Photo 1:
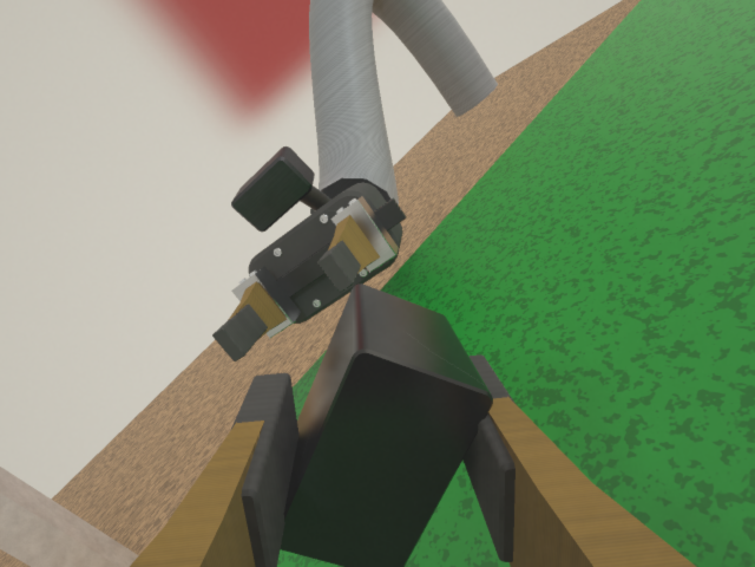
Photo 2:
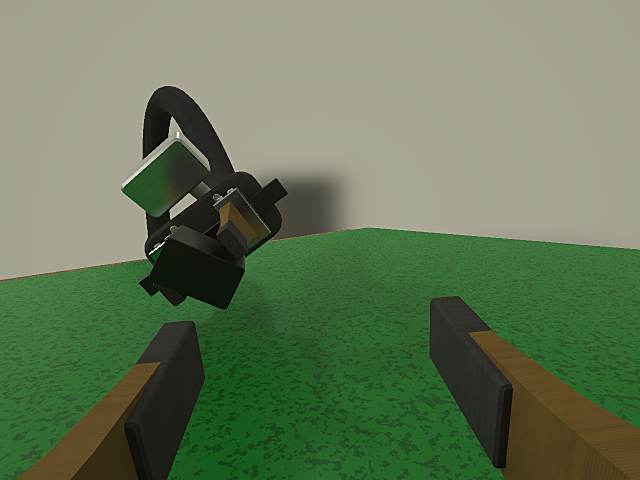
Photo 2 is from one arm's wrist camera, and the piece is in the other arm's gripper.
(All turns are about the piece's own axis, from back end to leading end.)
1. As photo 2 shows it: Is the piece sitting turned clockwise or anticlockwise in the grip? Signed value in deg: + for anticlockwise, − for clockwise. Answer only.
27

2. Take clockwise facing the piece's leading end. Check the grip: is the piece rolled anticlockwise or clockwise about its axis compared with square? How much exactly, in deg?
Anticlockwise, 27°

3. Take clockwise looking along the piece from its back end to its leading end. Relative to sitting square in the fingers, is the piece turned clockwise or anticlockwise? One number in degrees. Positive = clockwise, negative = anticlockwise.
27

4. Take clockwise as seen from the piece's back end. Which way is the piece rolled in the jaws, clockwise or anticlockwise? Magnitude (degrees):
Clockwise, 27°
